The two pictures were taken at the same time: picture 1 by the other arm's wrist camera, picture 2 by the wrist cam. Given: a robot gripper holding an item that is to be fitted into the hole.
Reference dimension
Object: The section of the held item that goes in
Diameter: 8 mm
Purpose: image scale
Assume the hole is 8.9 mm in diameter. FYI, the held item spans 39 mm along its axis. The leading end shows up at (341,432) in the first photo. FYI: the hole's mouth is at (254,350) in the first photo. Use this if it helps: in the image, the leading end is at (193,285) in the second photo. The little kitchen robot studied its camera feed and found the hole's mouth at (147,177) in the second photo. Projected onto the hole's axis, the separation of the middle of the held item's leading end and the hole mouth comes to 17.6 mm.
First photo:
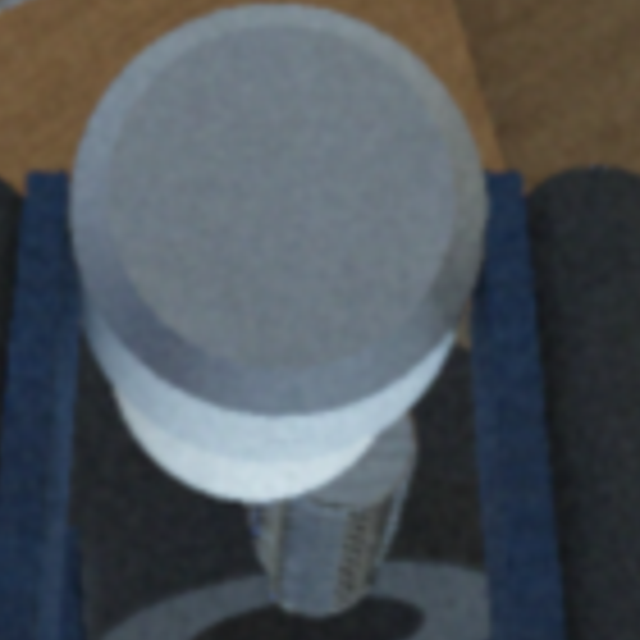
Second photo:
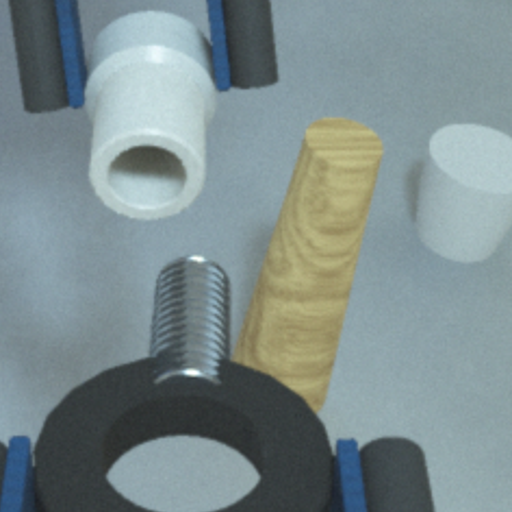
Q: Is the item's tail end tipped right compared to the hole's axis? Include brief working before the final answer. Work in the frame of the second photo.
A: Leading end at (193,285)
20 mm back along its center line: (185,422)
If it were straight, that would be at (193,441)
The difference has a component of 8.2 px left
At about 11.14 px/mm, that's 8.2 / 11.14 = 0.7 mm
Its tail end leans asin(0.7 / 20) = 2° that way, so its leading end points right
Answer: No
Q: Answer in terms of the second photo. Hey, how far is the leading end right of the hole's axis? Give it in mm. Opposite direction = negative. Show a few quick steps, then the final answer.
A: Leading end at (193,285), hole at (147,177)
Gap along the axis ≈ 17.6 mm
Pushed straight in, it lands at (192,176)
Its miss has a component of 45.6 px right
Scale that way ≈ 8.79 px/mm
Offset = 45.6 / 8.79 = 5.2 mm
Answer: 5.2
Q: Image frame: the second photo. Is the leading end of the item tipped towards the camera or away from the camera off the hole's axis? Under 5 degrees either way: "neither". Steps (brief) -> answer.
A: Leading end at (193,285)
20 mm back along its center line: (185,422)
If it were straight, that would be at (193,441)
The difference has a component of 18.0 px towards the camera
At about 7.48 px/mm, that's 18.0 / 7.48 = 2.4 mm
Its tail end leans asin(2.4 / 20) = 7° that way, so its leading end points away from the camera
Answer: Away
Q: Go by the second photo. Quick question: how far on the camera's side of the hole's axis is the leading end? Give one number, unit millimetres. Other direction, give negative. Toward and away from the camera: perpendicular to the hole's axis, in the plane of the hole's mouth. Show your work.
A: The second photo: leading end at (193,285), hole at (147,177)
The first photo: leading end at (341,432), hole at (254,350)
Let g be the gap along the axis, d the offset away from the second photo's camera, and s the offset to the right in the second photo
s ≈ 5.2 mm
In the second photo it looks 10.8 mm out along the axis: 0.63 g + 0.77 d - 0.02 s = 10.8
In the first photo it looks 3.2 mm out along the axis: 0.25 g - 0.93 d - 0.28 s = 3.2
Solving: g = 17.6 mm, d = -0.3 mm
Answer: 0.3
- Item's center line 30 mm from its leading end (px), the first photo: (297,611)
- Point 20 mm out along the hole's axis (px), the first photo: (238,449)
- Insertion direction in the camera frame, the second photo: [0.01, -0.57, 0.82]
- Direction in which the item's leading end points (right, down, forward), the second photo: [0.04, -0.47, 0.88]
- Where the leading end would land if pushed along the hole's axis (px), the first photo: (367,343)
